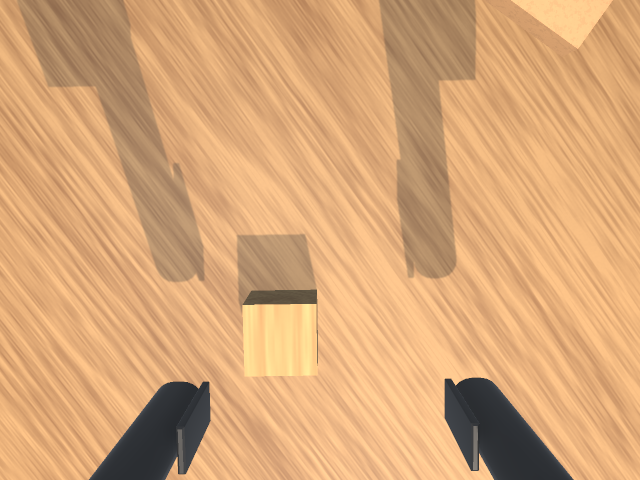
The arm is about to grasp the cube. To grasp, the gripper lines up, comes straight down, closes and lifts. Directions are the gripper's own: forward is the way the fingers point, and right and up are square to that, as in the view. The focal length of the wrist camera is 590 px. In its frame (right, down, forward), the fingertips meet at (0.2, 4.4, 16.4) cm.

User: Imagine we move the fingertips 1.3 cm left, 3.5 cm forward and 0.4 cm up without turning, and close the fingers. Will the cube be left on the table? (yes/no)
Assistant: no

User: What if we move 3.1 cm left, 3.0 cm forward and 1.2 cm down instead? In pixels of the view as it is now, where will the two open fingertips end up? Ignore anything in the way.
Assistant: (135, 400) and (331, 398)
